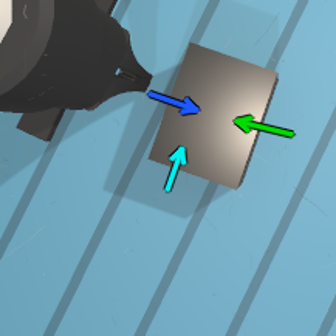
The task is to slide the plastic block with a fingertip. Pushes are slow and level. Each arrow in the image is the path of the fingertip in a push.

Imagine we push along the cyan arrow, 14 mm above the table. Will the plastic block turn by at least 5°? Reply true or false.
true

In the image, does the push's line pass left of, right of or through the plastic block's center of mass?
Left of it

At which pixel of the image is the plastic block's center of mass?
(217, 116)

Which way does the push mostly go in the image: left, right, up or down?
up

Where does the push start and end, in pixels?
From (167, 189) to (181, 149)
